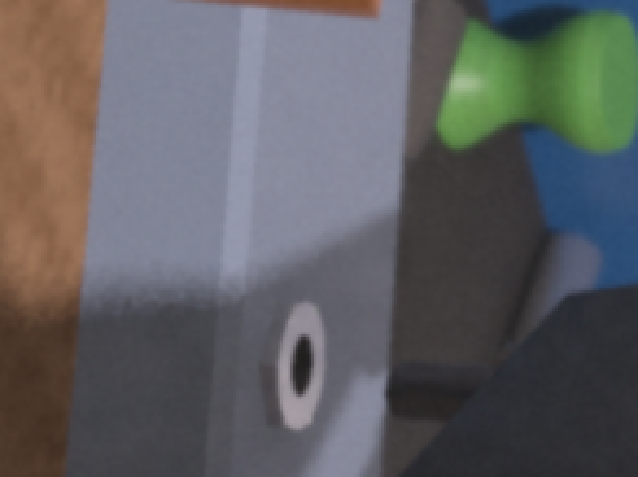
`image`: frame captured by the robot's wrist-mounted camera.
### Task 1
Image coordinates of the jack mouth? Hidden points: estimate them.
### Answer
(301, 365)
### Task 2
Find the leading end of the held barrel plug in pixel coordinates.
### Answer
(392, 389)
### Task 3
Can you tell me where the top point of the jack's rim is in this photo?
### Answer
(304, 333)
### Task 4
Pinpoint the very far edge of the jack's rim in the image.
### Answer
(312, 366)
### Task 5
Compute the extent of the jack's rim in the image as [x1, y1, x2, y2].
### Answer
[290, 334, 313, 397]
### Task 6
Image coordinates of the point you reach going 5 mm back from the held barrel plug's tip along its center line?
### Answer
(443, 393)
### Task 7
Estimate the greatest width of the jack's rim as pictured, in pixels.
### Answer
63
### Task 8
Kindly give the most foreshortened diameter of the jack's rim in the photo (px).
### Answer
22
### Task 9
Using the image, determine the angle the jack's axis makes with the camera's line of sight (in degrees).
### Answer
69.8
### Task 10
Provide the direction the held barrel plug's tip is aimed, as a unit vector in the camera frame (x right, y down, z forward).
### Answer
[-0.98, -0.05, 0.20]
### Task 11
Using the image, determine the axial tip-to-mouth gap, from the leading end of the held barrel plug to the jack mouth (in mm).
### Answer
9.1
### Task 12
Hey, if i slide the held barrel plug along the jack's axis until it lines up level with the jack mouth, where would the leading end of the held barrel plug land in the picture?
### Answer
(298, 384)
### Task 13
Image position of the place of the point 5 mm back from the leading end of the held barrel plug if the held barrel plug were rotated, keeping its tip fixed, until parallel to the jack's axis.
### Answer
(444, 392)
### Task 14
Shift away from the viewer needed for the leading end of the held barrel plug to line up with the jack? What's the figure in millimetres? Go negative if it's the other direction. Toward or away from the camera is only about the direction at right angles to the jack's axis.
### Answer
0.6
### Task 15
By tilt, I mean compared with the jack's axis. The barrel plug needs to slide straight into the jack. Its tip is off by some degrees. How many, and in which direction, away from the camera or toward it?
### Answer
4.9 degrees, away from the camera.
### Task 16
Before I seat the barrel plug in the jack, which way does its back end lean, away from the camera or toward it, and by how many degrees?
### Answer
Toward the camera, by 4.9 degrees.
